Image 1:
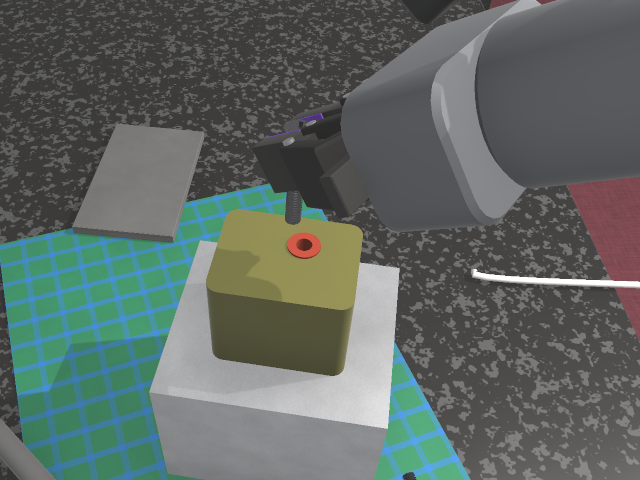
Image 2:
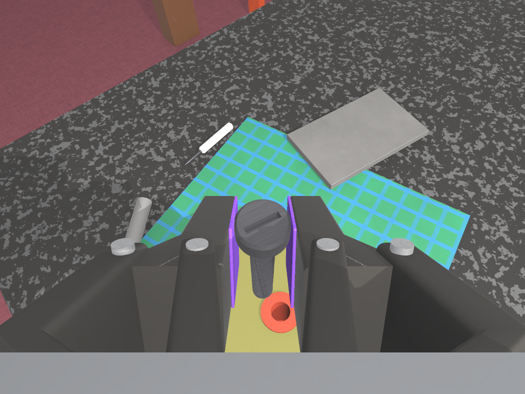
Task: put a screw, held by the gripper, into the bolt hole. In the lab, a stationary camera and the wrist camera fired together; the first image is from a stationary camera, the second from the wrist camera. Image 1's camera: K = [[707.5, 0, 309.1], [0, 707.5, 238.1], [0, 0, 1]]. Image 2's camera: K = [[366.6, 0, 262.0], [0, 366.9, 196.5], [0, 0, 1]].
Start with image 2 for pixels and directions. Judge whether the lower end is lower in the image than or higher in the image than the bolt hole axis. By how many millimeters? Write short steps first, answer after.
Lower end at (262, 288), bolt hole at (280, 311)
Gap along the axis ≈ 22.0 mm
Pushed straight in, it lands at (264, 304)
Its miss has a component of 7.1 px toward the top of the picture
Scale that way ≈ 2.32 px/mm
Offset = 7.1 / 2.32 = 3.1 mm
Answer: higher, 3.1 mm
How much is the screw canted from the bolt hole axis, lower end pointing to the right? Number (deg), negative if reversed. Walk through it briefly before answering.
Lower end at (262, 288)
50 mm back along its center line: (262, 230)
If it were straight, that would be at (253, 231)
The difference has a component of 8.9 px to the right
At about 3.69 px/mm, that's 8.9 / 3.69 = 2.4 mm
Its upper end leans asin(2.4 / 50) = 3° that way, so its lower end points to the left
Answer: -3
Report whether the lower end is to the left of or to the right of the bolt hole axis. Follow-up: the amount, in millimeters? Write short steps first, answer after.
Lower end at (262, 288), bolt hole at (280, 311)
Gap along the axis ≈ 22.0 mm
Pushed straight in, it lands at (264, 304)
Its miss has a component of 15.5 px to the left
Scale that way ≈ 2.3 px/mm
Offset = 15.5 / 2.3 = 6.7 mm
Answer: left, 6.7 mm
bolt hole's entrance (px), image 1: (304, 244)
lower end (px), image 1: (292, 219)
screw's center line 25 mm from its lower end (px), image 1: (295, 180)
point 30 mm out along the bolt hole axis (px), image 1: (306, 203)
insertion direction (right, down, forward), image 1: [-0.05, 0.67, 0.74]
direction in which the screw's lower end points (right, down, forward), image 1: [-0.07, 0.70, 0.71]
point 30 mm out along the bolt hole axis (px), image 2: (280, 290)
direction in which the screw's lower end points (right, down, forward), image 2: [0.00, 0.53, 0.85]
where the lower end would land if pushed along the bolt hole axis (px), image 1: (291, 249)
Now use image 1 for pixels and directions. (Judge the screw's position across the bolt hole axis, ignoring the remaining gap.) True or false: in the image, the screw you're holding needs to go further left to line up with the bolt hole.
False
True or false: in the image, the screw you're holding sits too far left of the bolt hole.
True
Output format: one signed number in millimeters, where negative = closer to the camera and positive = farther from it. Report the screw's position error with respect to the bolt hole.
-3.9
